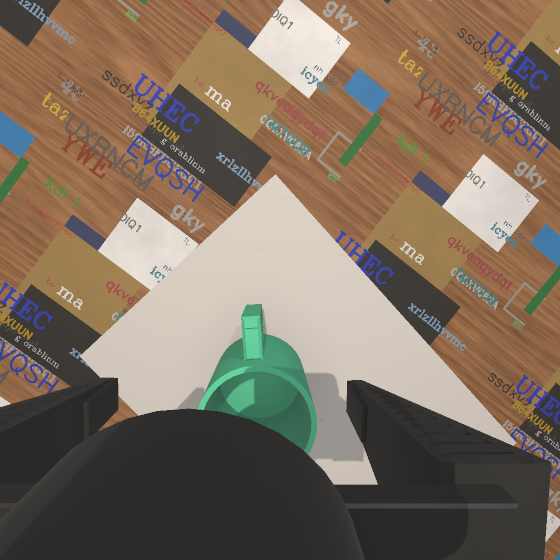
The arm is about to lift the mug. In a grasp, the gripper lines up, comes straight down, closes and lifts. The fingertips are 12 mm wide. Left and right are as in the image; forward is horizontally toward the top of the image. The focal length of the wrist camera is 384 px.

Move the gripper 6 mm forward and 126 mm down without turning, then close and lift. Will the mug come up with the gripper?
Yes

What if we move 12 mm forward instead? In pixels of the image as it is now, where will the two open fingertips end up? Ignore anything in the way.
(117, 360) and (346, 363)

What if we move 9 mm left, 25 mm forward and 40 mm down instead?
(132, 307) and (311, 310)

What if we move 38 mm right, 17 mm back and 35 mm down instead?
(234, 401) and (413, 402)

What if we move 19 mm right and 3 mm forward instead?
(172, 383) and (399, 386)
